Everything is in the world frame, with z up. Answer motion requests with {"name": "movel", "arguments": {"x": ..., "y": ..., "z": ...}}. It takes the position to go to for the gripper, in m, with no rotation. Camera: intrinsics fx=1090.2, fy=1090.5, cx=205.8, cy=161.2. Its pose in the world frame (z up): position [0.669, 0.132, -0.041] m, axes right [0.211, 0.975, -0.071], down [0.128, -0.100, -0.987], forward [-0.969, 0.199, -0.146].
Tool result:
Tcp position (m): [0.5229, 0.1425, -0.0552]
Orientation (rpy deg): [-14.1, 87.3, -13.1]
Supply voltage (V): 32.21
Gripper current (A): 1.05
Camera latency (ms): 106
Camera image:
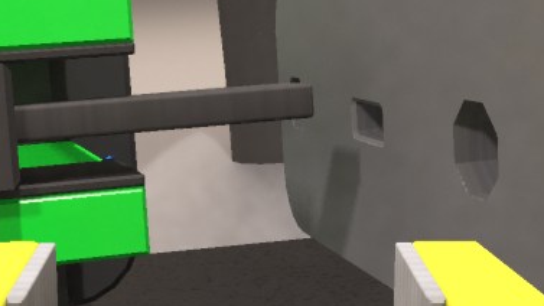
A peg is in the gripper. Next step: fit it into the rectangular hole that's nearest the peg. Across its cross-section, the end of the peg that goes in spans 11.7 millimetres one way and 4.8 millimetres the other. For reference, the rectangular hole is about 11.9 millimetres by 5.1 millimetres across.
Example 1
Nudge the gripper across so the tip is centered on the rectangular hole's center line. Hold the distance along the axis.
{"name": "movel", "arguments": {"x": 0.5239, "y": 0.1425, "z": -0.0593}}
